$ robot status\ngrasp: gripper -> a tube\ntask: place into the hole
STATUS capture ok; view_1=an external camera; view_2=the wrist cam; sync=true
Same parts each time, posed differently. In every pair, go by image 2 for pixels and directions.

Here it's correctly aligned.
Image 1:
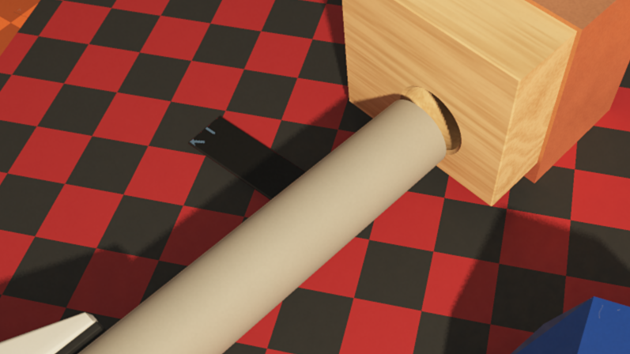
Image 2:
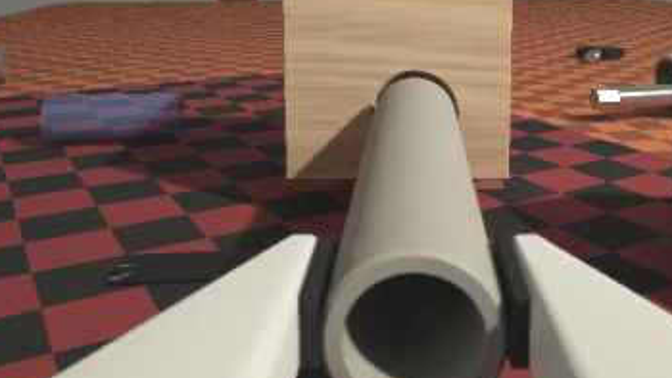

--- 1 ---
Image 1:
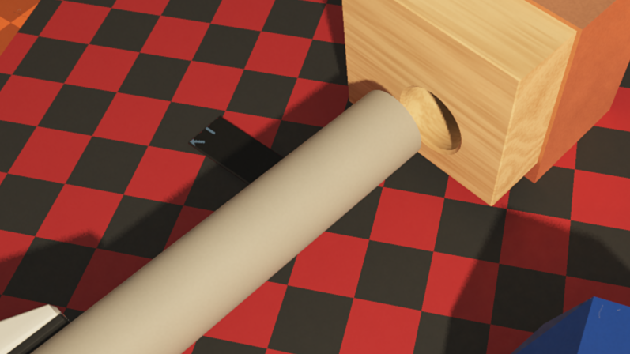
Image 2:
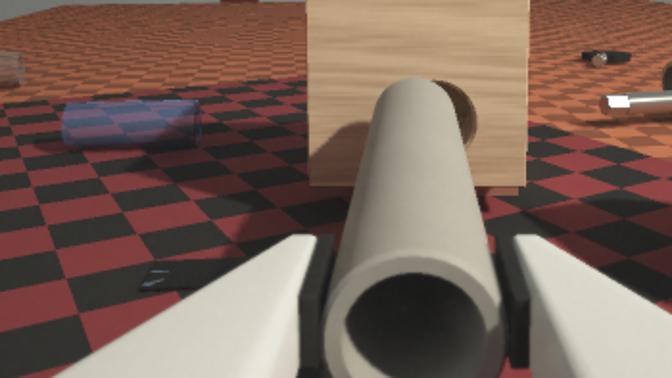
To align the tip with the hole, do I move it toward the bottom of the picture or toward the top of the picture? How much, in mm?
down, 4 mm

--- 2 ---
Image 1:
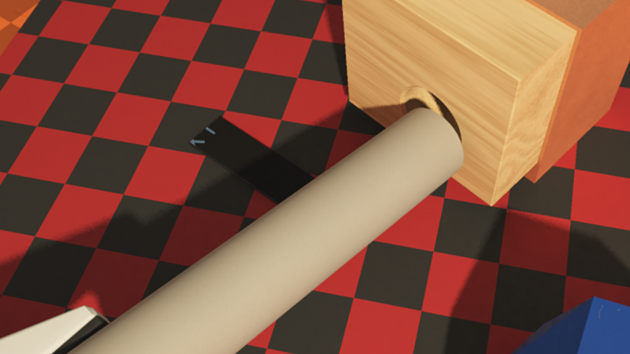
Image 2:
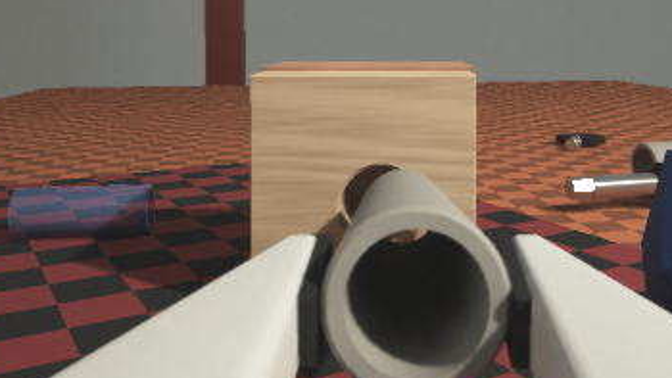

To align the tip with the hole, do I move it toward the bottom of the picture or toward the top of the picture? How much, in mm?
down, 1 mm

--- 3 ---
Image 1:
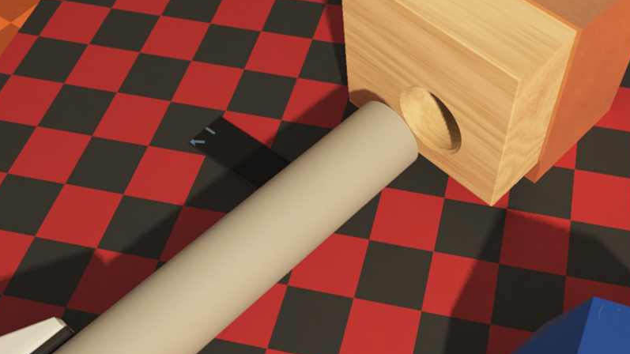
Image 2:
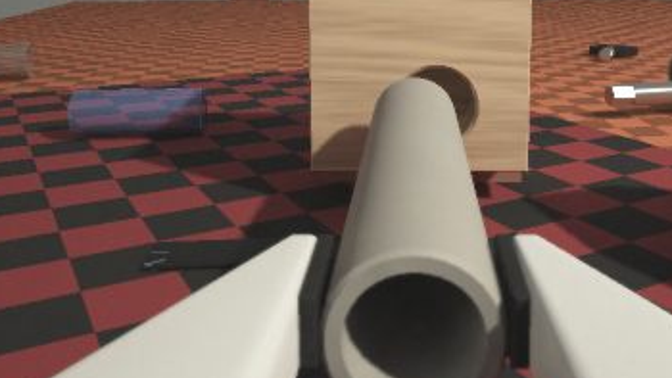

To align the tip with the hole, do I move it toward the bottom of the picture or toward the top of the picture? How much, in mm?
up, 1 mm

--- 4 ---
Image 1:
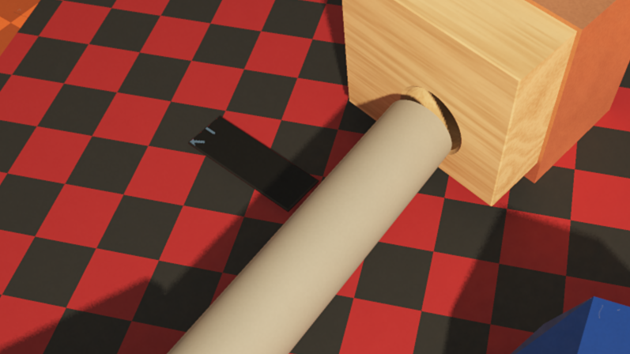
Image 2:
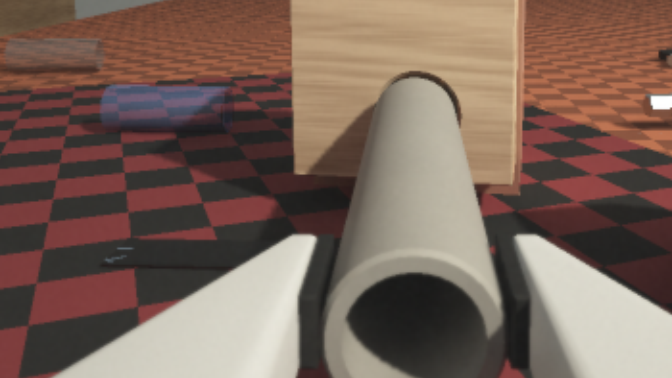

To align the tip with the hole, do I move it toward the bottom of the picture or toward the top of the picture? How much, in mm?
0 mm

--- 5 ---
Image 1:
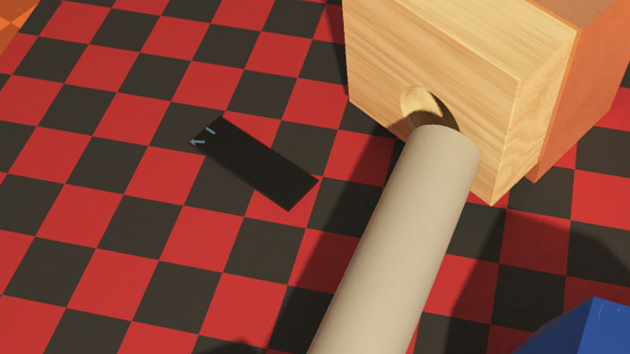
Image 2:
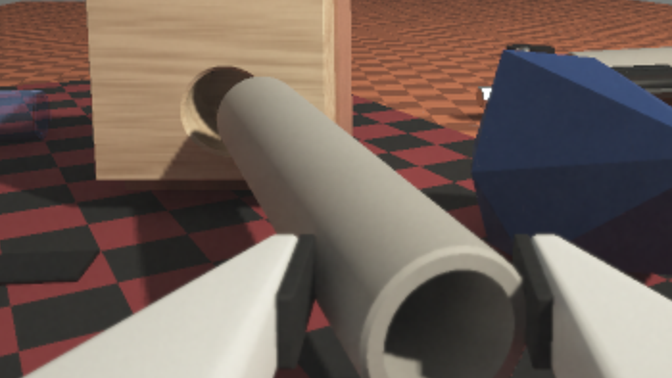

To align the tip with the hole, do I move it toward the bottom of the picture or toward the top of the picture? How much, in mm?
up, 1 mm
